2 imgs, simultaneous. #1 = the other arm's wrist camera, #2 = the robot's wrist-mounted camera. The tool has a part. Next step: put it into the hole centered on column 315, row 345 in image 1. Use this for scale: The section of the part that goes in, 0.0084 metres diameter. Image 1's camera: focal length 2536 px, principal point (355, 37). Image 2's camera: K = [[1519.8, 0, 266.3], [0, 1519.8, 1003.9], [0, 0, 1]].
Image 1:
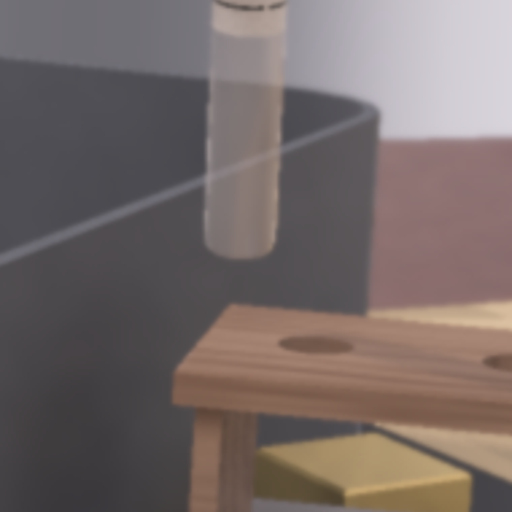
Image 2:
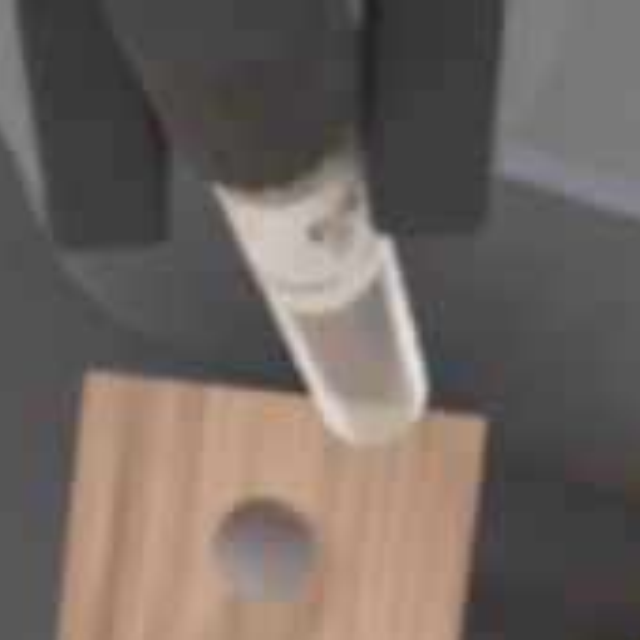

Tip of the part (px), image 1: (239, 246)
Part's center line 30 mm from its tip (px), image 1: (249, 5)
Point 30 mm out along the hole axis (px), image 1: (331, 88)
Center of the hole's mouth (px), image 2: (264, 549)
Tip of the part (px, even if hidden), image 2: (373, 395)
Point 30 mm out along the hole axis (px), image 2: (262, 439)
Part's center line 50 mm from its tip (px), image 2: (241, 31)
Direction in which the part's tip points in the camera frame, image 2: [0.19, -0.05, 0.98]
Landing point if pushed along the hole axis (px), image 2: (366, 433)
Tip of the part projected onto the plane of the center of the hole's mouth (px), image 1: (234, 323)
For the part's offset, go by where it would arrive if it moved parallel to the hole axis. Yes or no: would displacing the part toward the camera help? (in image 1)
Yes
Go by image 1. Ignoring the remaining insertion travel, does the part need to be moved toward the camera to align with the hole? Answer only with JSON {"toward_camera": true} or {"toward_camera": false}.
{"toward_camera": true}
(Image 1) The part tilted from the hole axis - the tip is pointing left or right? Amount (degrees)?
Right, 0.7 degrees
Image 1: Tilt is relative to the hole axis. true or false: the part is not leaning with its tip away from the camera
false
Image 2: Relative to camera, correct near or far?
Near
